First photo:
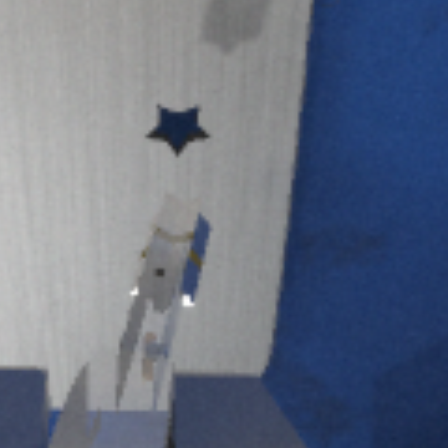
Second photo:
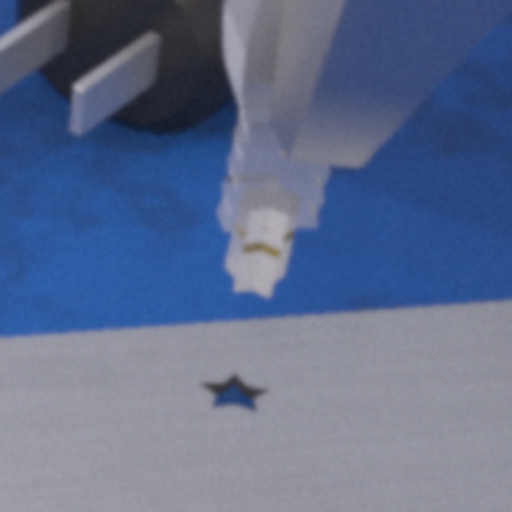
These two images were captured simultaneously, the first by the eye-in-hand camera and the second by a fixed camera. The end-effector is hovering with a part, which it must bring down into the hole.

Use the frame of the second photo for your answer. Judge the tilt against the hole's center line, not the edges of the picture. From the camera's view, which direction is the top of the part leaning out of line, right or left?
Right

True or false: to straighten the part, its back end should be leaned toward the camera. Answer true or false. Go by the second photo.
false
